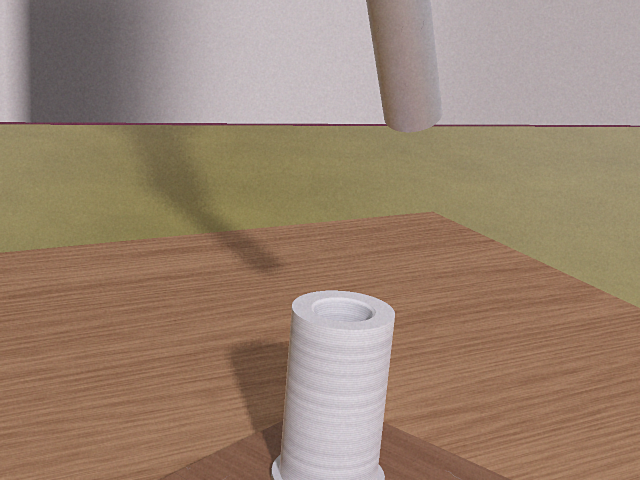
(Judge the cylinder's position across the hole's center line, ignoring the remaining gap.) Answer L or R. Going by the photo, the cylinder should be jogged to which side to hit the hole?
L
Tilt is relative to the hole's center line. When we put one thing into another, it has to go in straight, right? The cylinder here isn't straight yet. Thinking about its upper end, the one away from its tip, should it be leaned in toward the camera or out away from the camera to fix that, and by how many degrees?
Out away from the camera, 24.2 degrees.
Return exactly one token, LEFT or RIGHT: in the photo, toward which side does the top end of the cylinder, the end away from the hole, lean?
LEFT
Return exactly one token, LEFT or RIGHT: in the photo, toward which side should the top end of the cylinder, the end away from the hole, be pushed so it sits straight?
RIGHT
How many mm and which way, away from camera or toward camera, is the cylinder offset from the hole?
12 mm away from the camera.
